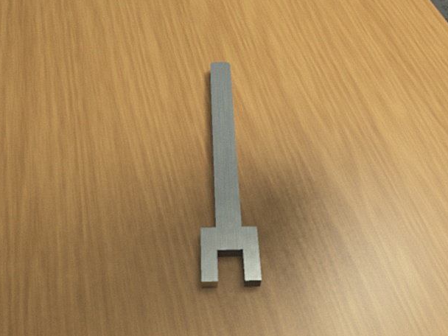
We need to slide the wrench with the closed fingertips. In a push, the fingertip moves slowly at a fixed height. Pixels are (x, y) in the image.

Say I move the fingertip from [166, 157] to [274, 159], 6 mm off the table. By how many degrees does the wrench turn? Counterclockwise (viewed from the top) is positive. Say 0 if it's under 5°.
-28
